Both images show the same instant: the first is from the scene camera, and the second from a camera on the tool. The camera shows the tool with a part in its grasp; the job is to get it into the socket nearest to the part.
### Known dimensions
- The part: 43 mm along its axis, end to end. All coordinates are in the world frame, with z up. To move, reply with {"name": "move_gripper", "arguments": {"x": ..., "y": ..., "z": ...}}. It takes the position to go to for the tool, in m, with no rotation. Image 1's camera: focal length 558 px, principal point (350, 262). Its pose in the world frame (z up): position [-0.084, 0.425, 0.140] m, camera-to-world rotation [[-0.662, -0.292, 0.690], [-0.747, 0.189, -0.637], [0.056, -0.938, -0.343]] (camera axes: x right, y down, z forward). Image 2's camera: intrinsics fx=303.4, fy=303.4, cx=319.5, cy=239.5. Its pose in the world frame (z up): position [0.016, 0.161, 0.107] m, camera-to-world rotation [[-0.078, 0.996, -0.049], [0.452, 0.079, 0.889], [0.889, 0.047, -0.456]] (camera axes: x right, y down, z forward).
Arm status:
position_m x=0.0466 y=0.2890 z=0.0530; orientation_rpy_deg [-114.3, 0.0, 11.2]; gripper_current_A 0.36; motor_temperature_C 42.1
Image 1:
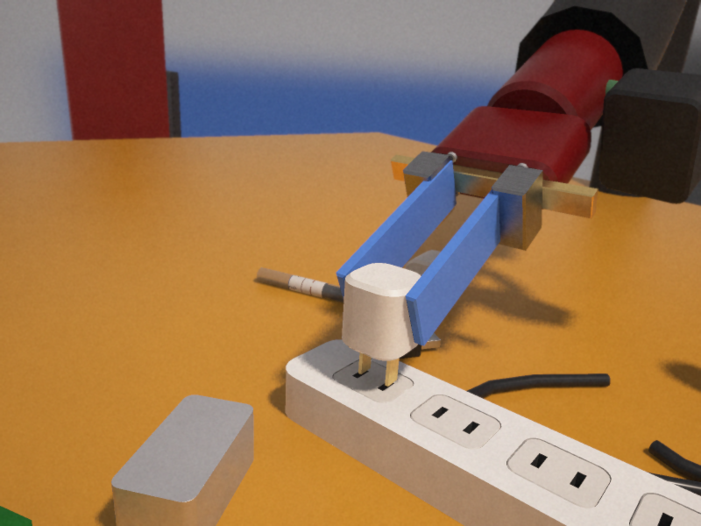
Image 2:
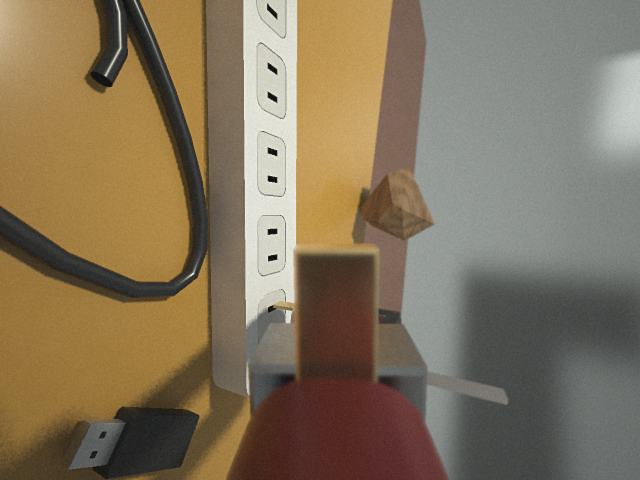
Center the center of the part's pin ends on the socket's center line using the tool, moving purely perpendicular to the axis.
{"name": "move_gripper", "arguments": {"x": 0.0489, "y": 0.2890, "z": 0.0530}}
